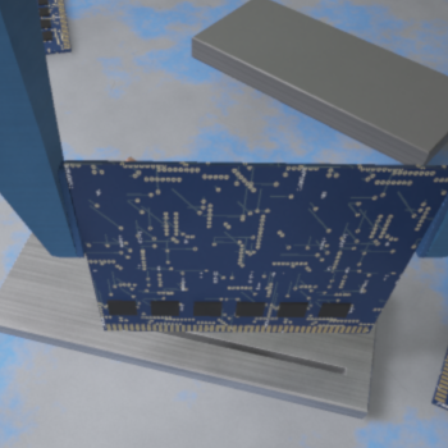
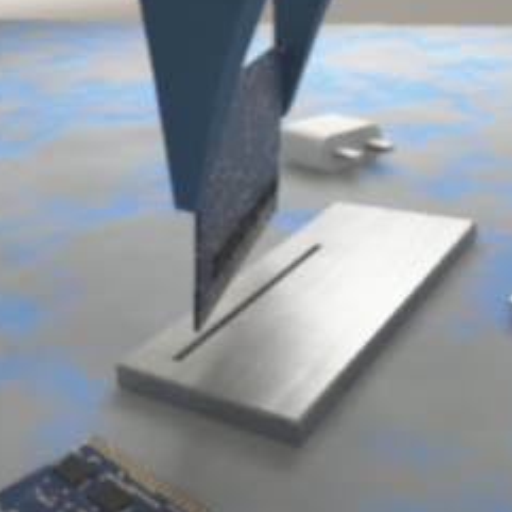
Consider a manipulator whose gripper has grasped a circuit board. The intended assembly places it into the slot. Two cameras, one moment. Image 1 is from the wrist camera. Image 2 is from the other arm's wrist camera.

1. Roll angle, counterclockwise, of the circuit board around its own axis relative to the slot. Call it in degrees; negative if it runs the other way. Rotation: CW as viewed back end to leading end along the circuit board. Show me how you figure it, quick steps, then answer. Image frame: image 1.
Across its leading end, its midline runs from [111, 329] to [361, 331]
Matched to the slot, that would run from [118, 304] to [364, 358]
So it's rolled about 15° counterclockwise
Final answer: +15

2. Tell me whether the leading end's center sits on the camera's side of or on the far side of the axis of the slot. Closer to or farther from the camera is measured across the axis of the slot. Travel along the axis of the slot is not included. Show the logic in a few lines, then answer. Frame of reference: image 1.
Image 1: leading end at [236, 330], slot at [221, 342]
Image 2: leading end at [241, 261], slot at [257, 294]
Let g be the gap along the axis, d the offset away from image 1's camera, and s the offset to the right in image 1
s ≈ 5.2 mm
In image 1 it looks 4.9 mm out along the axis: 0.51 g + 0.86 d - 0.02 s = 4.9
In image 2 it looks 10.6 mm out along the axis: 0.9 g - 0.18 d - 0.39 s = 10.6
Solving: g = 13.6 mm, d = -2.2 mm
Final answer: camera's side

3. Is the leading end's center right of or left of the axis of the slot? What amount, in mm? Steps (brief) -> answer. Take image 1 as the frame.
Leading end at [236, 330], slot at [221, 342]
Gap along the axis ≈ 13.5 mm
Pushed straight in, it lands at [233, 349]
Its miss has a component of 13.6 px right
Scale that way ≈ 2.61 px/mm
Offset = 13.6 / 2.61 = 5.2 mm
Final answer: 5.2 mm right

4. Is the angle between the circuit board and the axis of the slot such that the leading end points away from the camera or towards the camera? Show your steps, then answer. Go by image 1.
Leading end at [236, 330]
50 mm back along its center line: [255, 214]
If it were straight, that would be at [253, 227]
The difference has a component of 13.6 px away from the camera
At about 2.83 px/mm, that's 13.6 / 2.83 = 4.8 mm
Its back end leans asin(4.8 / 50) = 6° that way, so its leading end points towards the camera
Final answer: towards
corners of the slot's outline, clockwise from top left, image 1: [108, 313], [342, 367], [342, 373], [105, 319]
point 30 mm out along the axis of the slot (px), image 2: [251, 208]
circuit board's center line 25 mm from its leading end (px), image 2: [244, 189]
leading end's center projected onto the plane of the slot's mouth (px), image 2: [244, 300]

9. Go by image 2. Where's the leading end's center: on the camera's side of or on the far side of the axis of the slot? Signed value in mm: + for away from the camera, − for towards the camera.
-3.8
